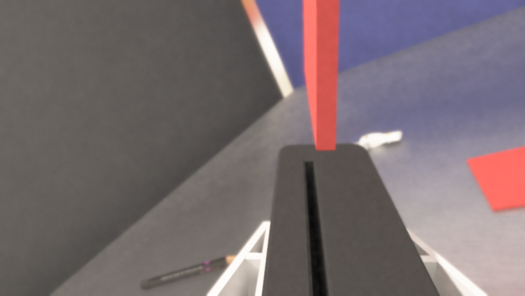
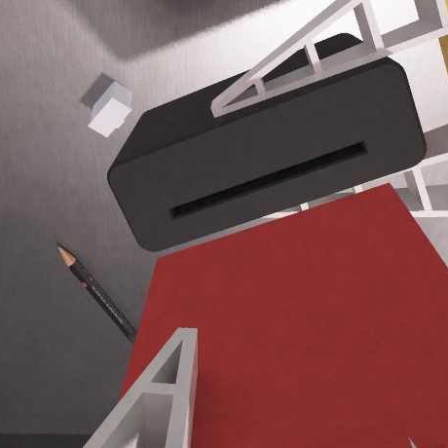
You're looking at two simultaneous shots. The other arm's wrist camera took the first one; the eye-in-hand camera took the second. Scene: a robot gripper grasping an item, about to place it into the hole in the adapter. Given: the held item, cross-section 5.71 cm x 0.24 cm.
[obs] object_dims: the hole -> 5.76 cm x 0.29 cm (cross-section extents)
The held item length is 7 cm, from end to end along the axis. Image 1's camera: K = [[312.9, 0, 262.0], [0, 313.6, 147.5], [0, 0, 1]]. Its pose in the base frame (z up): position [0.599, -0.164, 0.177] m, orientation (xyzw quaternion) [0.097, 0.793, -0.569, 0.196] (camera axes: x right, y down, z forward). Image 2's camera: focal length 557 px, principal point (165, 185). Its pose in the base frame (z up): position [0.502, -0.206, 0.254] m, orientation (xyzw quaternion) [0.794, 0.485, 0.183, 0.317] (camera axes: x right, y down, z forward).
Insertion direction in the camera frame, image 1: [0.07, 0.91, 0.40]
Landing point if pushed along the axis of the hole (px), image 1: (314, 210)
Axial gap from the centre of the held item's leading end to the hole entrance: 29.2 mm
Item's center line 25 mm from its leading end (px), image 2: (275, 282)
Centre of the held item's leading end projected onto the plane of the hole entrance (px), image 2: (263, 181)
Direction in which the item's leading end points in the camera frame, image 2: [0.12, -0.37, 0.92]
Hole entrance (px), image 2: (263, 182)
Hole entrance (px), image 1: (313, 210)

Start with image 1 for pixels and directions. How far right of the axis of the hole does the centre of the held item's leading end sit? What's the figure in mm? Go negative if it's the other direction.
0.2
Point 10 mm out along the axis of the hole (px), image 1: (313, 175)
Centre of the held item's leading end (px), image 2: (268, 226)
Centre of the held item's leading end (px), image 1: (314, 95)
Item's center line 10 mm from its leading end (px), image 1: (313, 46)

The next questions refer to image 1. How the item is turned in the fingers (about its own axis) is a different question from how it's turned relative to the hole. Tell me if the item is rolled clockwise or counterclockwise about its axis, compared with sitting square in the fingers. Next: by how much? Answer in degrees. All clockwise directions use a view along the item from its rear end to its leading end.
22 deg counterclockwise
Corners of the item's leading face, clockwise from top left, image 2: (157, 257), (389, 182), (392, 191), (161, 265)
